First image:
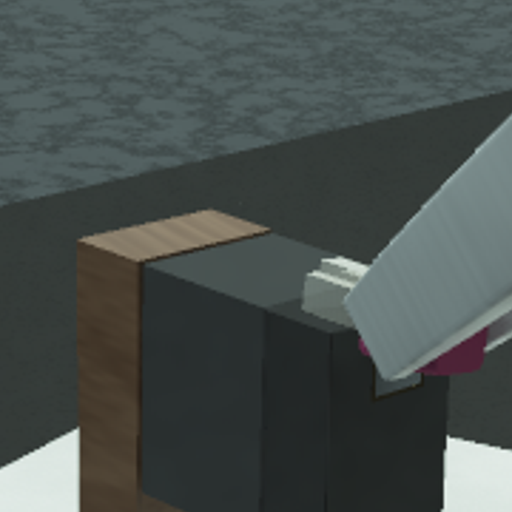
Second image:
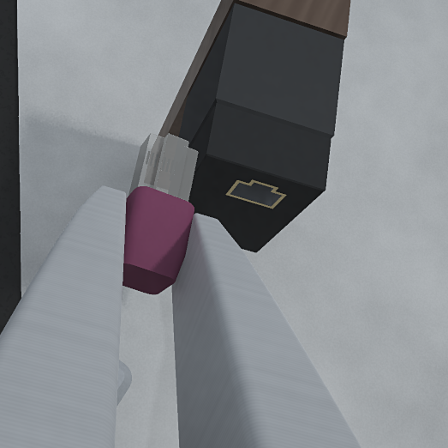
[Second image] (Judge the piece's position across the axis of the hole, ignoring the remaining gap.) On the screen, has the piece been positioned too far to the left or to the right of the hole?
It has been positioned too far to the left.
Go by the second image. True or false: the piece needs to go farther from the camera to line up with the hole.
True
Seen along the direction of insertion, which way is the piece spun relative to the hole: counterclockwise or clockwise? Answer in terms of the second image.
It's spun clockwise.
